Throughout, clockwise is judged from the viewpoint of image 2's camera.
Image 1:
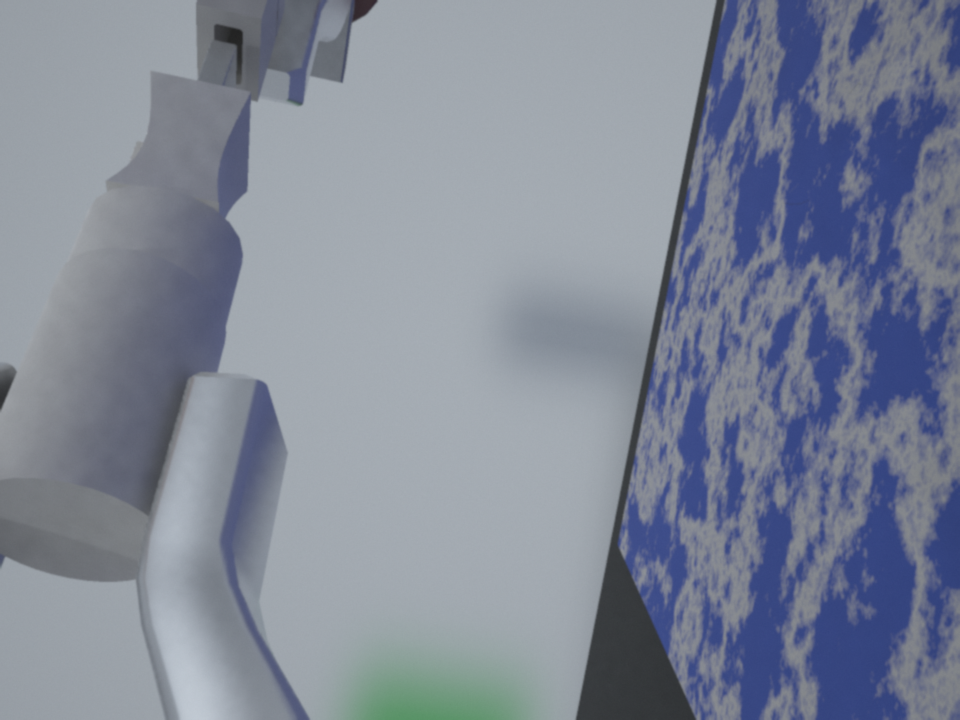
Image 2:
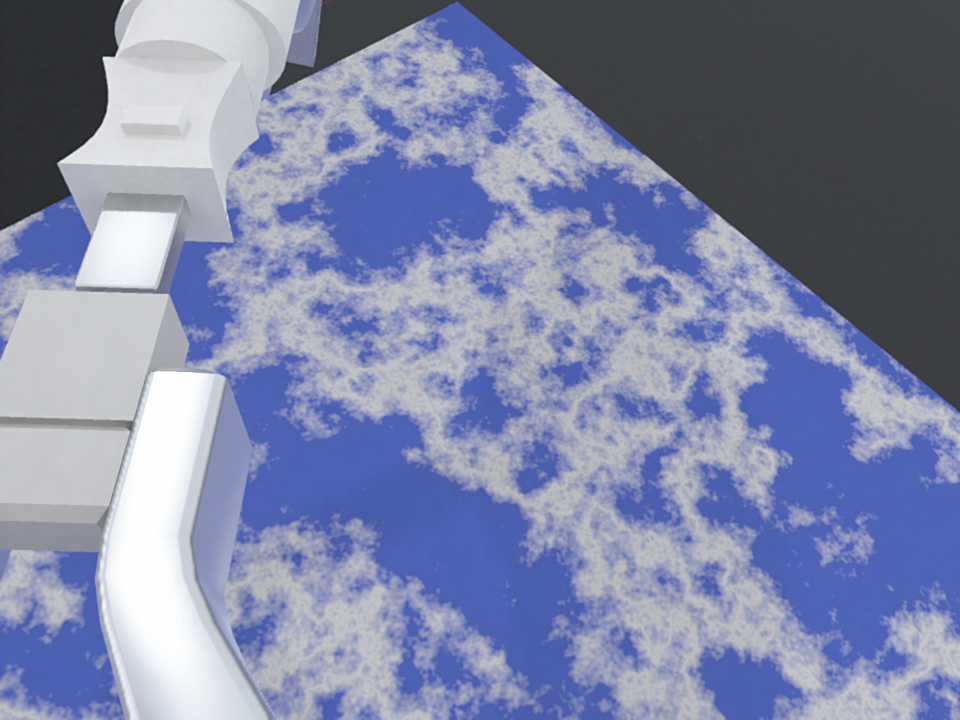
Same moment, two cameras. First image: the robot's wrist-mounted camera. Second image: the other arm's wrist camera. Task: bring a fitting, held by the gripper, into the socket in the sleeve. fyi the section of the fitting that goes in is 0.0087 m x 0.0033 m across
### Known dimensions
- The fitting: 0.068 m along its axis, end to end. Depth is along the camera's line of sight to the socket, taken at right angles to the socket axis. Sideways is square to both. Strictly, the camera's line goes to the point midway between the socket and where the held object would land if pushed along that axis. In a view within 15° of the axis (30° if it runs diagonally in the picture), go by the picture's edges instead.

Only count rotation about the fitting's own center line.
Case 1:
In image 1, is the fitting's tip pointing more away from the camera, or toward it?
away

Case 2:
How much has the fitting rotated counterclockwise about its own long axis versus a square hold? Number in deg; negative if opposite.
12.2
